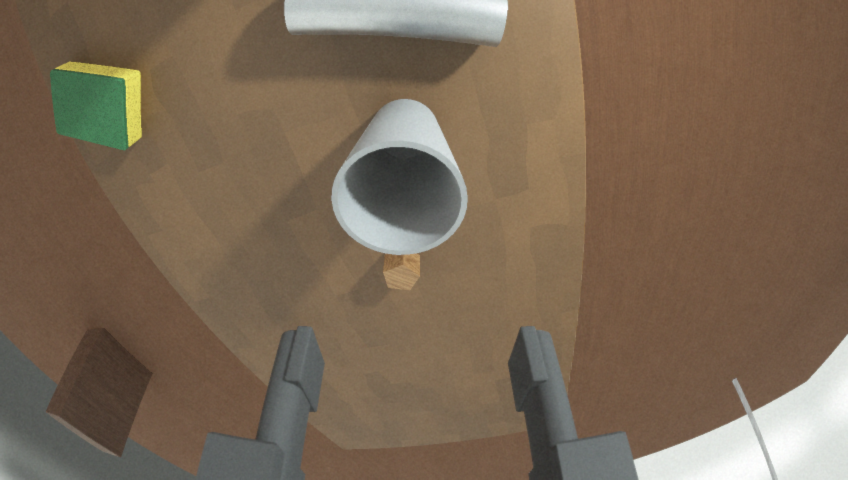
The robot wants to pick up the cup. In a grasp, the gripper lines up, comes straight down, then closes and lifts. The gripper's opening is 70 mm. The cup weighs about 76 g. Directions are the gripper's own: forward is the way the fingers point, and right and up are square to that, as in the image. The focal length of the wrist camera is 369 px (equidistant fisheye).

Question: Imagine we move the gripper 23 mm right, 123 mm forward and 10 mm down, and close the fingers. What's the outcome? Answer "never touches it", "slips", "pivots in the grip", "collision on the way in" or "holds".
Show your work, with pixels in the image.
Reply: Open fingertips: (397, 189) and (507, 190)
Their height above the table: 87 mm
Way in: clear.
The fingers overlap it by 22 mm from their tips.
Width at the pads: 8 mm
Once gripped, the pads press on it about 10° from head-on.
Weight: about 76 g
Center of mass: (402, 158), 36 mm horizontally from the middle of where it's gripped
The pads can hold that.
Answer: holds

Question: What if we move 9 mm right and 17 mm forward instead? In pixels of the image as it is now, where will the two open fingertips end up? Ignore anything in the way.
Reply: (348, 310) and (526, 309)

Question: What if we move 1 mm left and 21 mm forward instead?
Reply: (324, 303) and (501, 303)

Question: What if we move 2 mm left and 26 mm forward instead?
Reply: (325, 292) and (497, 293)

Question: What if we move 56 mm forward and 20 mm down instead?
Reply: (346, 276) and (485, 277)
